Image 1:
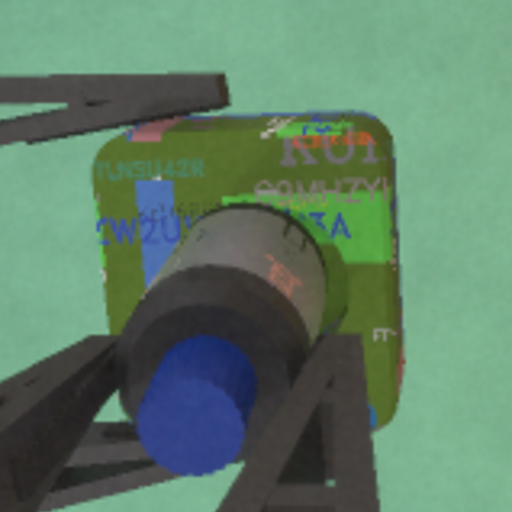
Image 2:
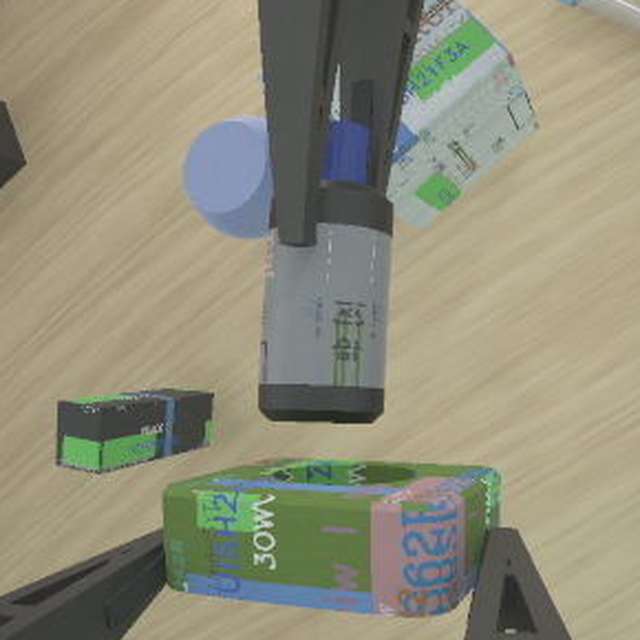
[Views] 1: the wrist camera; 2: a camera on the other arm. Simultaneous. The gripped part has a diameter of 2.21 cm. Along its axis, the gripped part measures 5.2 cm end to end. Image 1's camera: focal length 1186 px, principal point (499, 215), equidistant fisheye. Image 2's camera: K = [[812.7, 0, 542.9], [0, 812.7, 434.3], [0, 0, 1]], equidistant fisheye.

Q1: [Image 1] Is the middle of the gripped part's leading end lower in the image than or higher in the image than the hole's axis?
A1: higher

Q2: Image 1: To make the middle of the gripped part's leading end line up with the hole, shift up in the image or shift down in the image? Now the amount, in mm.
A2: 4.6 mm down

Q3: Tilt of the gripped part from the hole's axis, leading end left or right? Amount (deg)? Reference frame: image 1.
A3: 4° left

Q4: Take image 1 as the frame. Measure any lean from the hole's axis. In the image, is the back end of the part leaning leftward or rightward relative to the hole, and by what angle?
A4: Rightward, 4°
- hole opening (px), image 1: (264, 287)
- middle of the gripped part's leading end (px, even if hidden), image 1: (250, 274)
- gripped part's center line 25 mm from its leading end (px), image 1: (226, 334)
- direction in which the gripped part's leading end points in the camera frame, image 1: [-0.08, -0.24, 0.97]
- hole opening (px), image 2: (345, 473)
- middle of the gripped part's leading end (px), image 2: (320, 422)
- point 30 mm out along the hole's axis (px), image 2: (346, 298)
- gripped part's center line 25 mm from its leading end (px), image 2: (327, 278)
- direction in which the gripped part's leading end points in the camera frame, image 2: [-0.03, 1.00, 0.02]
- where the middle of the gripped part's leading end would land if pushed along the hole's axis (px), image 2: (320, 472)
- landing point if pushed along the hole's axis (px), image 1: (261, 257)

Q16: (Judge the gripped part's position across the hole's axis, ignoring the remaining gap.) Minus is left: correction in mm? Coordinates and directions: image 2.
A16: 4.3 mm
